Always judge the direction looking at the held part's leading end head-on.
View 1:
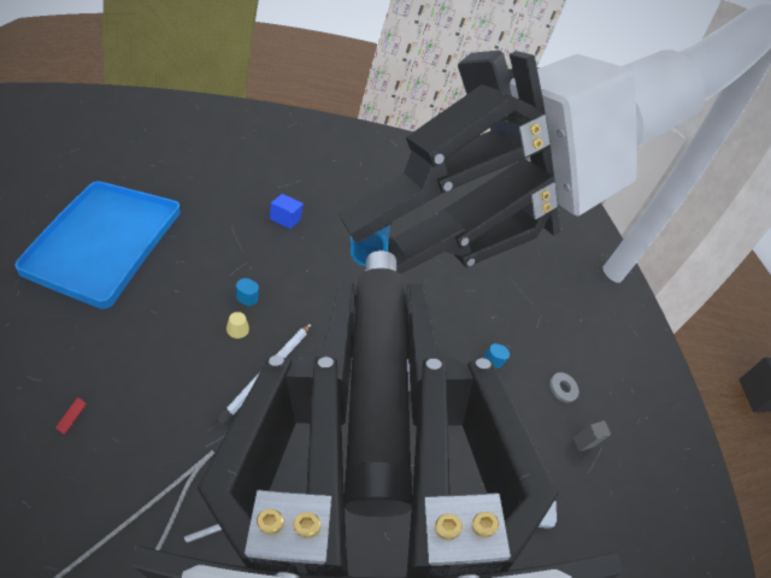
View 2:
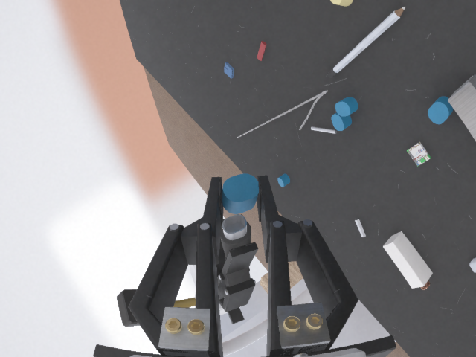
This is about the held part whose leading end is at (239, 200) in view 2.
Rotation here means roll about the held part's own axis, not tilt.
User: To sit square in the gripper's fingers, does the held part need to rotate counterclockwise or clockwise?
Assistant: counterclockwise
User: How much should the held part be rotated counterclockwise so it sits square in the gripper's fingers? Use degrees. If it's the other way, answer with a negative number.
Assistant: +21
